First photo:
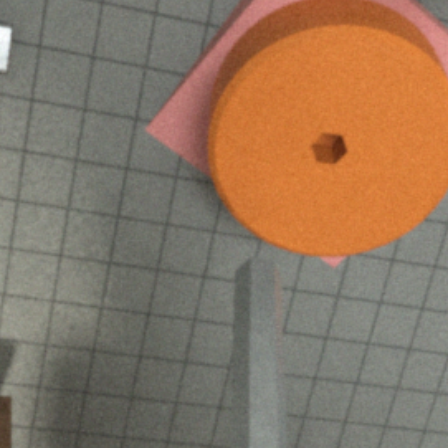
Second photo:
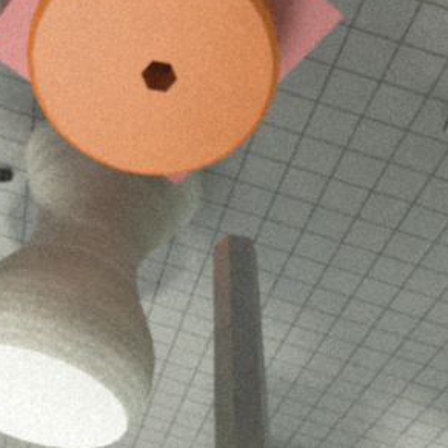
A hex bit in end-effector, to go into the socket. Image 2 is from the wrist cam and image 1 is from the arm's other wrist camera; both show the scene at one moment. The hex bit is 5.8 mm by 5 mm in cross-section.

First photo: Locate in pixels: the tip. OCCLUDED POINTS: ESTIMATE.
(258, 273)

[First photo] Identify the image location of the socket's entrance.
(329, 148)

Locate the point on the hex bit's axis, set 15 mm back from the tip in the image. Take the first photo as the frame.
(258, 353)

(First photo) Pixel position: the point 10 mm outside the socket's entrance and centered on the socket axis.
(334, 178)

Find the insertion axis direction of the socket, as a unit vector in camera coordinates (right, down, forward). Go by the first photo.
[0.01, -0.59, 0.81]

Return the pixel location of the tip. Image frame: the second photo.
(235, 249)

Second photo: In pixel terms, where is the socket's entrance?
(159, 76)

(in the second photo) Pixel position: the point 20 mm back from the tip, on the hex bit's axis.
(239, 352)

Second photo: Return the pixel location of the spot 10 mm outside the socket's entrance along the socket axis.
(155, 107)

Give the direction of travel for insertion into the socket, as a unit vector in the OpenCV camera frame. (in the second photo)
[0.04, -0.66, 0.75]

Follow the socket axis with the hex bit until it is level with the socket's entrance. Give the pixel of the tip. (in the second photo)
(233, 96)

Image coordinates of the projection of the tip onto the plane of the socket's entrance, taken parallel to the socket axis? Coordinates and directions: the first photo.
(253, 129)

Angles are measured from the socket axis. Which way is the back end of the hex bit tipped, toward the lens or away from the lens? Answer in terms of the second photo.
Toward the lens

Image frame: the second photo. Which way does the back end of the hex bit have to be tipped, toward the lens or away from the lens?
Away from the lens

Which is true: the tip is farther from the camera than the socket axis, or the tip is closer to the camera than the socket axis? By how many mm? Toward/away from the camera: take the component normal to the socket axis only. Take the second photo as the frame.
3 mm farther
